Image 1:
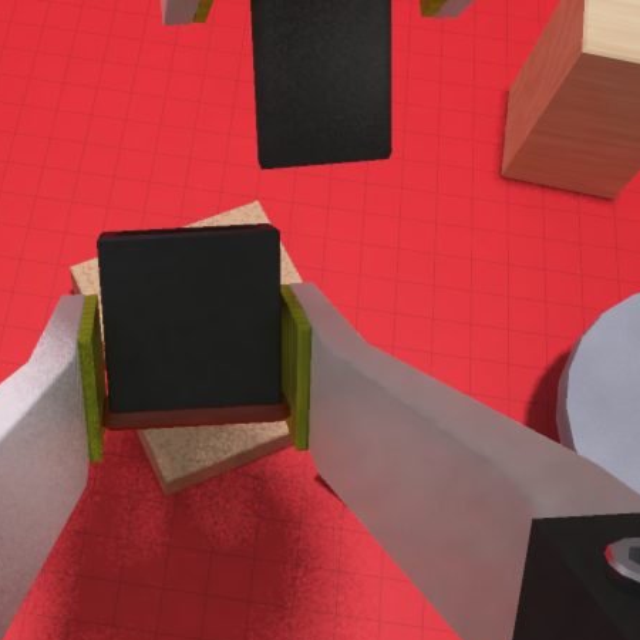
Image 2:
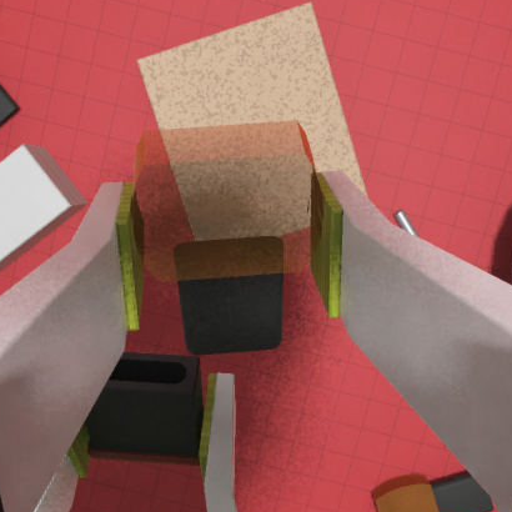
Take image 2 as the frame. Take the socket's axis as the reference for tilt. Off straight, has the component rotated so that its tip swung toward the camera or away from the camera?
Toward the camera
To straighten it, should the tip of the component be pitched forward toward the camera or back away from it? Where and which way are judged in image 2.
The tip should be pitched back away from the camera.
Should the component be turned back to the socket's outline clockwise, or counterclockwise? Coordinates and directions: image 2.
clockwise
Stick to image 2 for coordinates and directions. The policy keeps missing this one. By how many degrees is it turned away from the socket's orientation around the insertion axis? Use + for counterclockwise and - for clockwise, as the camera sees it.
9°
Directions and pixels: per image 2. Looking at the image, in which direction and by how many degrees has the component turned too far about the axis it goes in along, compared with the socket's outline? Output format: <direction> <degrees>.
counterclockwise 9
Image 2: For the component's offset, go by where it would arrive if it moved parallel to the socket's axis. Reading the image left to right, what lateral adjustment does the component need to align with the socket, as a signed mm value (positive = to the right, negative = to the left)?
-21.3 mm
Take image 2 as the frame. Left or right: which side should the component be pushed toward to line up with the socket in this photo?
left
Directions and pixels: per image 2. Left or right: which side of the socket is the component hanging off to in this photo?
right
